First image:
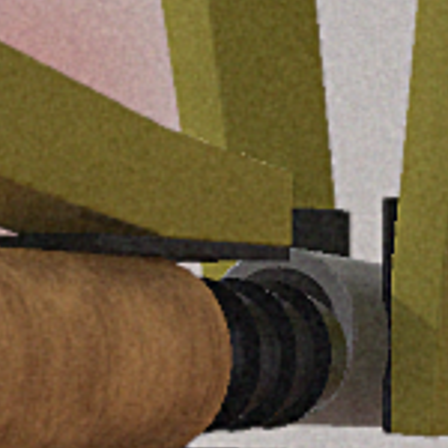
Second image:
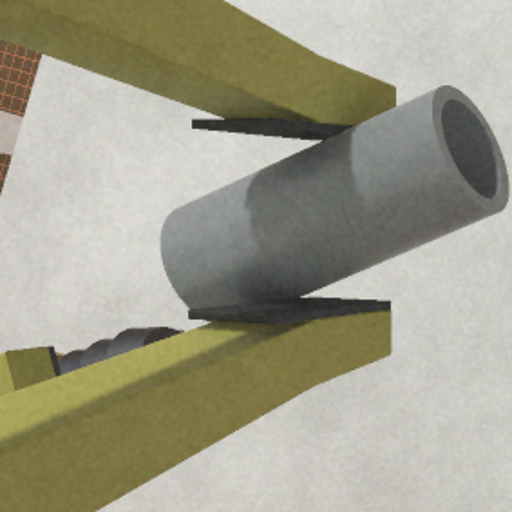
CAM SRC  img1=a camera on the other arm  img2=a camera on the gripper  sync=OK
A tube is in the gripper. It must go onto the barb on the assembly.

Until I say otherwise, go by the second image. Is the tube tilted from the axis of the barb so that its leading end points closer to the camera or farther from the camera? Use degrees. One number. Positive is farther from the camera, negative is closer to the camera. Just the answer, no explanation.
-3
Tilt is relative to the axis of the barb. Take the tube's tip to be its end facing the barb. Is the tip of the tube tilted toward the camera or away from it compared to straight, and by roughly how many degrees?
Toward the camera, 3°
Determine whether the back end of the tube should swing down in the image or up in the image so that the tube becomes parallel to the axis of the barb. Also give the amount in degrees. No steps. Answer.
1° down
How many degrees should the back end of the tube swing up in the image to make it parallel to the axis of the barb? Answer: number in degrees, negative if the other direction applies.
-1
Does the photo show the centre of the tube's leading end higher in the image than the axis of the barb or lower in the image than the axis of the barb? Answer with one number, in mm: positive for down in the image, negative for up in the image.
-10.1
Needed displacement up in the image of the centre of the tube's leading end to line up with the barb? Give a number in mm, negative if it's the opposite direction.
-10.1
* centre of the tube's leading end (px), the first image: (276, 335)
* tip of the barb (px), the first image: (298, 354)
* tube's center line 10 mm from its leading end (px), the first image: (331, 341)
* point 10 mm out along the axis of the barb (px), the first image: (360, 353)
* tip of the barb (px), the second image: (171, 362)
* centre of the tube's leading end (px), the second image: (208, 266)
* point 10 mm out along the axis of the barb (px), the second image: (229, 340)
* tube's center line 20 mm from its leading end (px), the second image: (333, 210)
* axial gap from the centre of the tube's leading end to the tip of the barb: 11.4 mm
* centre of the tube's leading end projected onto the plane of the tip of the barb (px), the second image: (143, 292)
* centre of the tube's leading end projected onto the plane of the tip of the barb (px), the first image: (202, 335)
